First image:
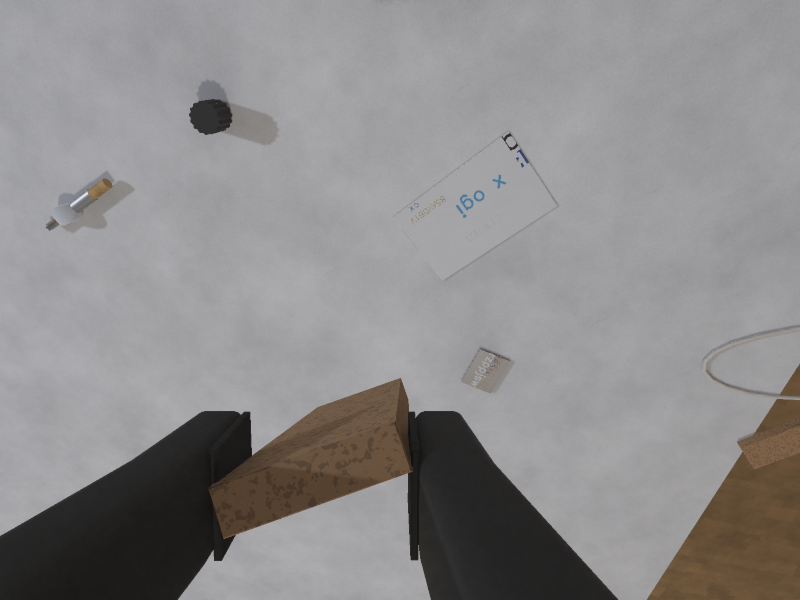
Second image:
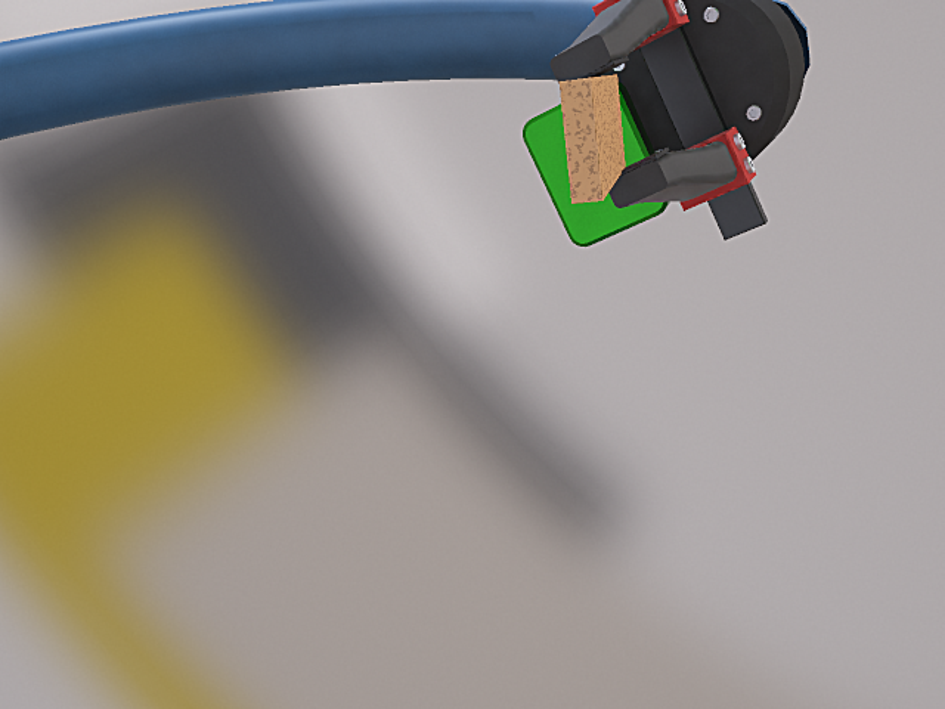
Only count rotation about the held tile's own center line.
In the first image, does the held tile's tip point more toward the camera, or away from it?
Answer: away

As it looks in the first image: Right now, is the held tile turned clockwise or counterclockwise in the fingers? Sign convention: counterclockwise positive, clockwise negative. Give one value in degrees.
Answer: 19

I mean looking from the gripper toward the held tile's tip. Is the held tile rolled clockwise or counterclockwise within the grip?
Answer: counterclockwise

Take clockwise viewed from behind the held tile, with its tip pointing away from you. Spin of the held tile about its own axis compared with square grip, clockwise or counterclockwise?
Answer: counterclockwise

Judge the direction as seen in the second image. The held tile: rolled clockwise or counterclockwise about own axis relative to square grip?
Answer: clockwise
